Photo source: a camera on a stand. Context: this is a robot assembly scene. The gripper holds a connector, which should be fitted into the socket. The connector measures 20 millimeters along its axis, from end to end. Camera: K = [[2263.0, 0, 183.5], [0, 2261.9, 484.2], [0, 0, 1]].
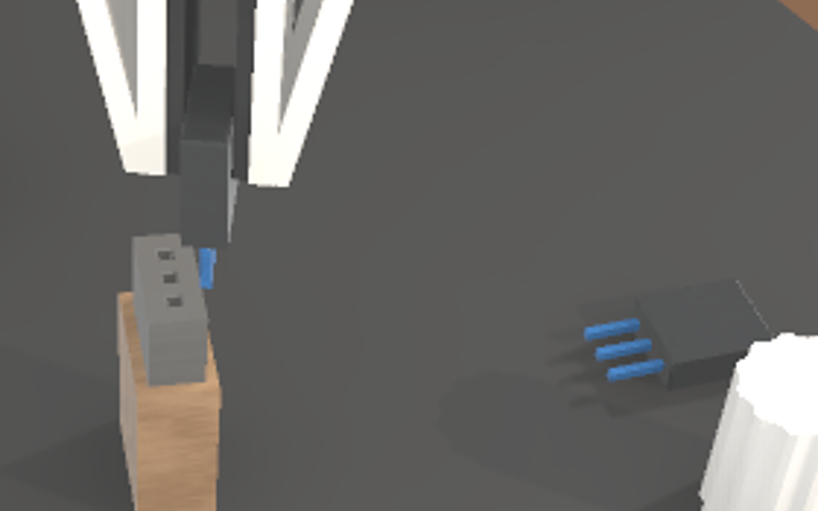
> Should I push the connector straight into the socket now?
Not yet. Roll the connector 15.0° counterclockwise, as seen from its upper end. Move the connector 4 mm left and 5 mm away from the camera. Then slide it straight in.

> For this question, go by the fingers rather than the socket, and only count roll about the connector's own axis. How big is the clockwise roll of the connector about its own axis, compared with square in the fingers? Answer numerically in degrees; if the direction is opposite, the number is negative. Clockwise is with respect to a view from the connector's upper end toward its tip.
0.0

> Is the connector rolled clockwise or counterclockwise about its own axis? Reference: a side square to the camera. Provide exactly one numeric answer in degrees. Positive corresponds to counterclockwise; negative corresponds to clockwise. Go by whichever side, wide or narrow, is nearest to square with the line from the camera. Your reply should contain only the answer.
-6.5
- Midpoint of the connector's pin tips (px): (210, 260)
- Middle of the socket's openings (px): (169, 277)
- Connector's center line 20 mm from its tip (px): (210, 103)
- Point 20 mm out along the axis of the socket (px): (172, 126)
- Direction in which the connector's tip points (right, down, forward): [0.01, 0.65, 0.76]
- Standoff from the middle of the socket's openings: 7 mm
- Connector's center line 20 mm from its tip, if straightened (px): (216, 101)
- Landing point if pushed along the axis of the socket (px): (208, 310)
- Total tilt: 1.7°
